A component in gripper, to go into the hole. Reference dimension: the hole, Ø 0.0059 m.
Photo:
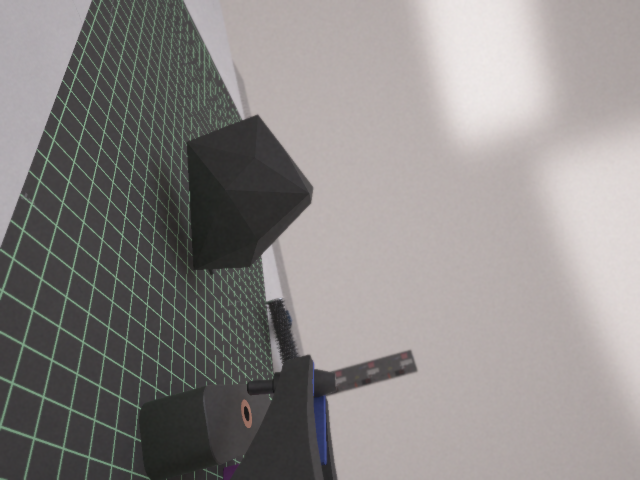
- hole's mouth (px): (246, 413)
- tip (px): (248, 388)
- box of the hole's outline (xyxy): [243, 406, 249, 421]
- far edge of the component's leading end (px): (249, 387)
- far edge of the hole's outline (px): (249, 412)
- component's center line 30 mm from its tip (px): (324, 382)
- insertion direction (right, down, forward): [-0.95, 0.29, 0.10]
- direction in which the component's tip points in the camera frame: [-0.99, 0.09, 0.05]
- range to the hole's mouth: 19.7 cm
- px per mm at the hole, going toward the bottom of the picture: 2.6
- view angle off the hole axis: 70.3 degrees
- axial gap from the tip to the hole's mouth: 4 mm
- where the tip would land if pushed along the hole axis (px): (237, 391)
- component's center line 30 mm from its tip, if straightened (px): (320, 368)

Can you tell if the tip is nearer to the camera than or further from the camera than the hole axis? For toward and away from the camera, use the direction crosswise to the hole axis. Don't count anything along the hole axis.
nearer

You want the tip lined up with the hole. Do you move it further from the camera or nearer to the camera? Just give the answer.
further

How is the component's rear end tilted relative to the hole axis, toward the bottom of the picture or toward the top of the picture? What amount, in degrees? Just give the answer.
down, 10.7 degrees

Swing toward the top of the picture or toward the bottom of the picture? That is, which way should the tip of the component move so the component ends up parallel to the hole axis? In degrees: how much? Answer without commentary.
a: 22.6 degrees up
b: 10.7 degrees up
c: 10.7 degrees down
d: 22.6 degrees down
c

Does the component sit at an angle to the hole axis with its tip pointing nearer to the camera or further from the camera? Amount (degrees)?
nearer, 6.1 degrees

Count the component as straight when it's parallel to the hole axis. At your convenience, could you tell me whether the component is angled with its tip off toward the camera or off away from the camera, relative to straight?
Toward
